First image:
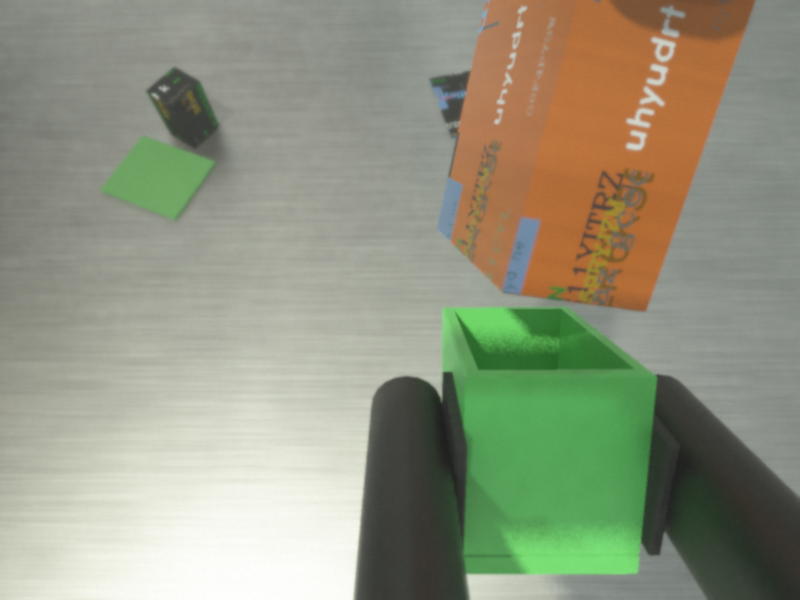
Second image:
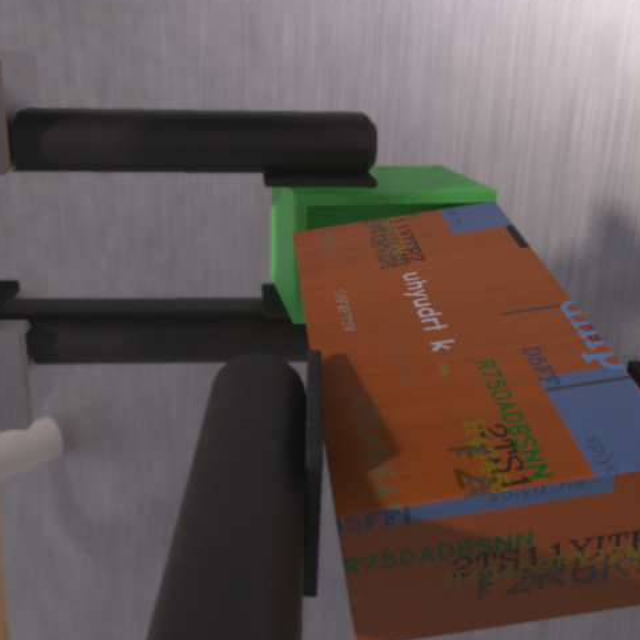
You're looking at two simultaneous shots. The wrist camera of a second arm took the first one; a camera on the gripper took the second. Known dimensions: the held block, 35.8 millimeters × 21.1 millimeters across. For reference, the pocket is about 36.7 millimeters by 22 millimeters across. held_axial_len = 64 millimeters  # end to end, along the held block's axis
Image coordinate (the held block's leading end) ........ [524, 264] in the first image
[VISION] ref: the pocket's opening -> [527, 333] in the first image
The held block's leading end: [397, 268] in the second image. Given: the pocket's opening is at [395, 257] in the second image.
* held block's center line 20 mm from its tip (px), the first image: [558, 137]
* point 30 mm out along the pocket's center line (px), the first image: [535, 154]
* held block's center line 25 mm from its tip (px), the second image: [429, 347]
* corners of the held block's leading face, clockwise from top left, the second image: [292, 232], [494, 200], [495, 302], [308, 331]
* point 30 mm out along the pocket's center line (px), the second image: [452, 310]
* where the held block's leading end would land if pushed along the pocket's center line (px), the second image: [378, 249]
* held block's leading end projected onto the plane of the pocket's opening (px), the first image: [521, 340]

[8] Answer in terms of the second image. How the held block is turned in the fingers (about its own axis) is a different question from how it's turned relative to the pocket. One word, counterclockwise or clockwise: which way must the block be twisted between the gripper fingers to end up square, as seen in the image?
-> clockwise

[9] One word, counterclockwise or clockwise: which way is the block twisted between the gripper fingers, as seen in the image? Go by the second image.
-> counterclockwise

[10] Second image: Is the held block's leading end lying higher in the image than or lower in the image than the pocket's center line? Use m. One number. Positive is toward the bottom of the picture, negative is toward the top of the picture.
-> -0.002

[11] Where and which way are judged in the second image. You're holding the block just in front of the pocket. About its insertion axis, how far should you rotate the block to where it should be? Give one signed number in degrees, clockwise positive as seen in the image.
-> +10°

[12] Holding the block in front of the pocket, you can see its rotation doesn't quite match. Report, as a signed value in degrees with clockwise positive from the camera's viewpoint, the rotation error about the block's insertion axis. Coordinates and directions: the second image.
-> -10 degrees

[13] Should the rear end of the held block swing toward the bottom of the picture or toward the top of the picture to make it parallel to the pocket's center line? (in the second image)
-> up
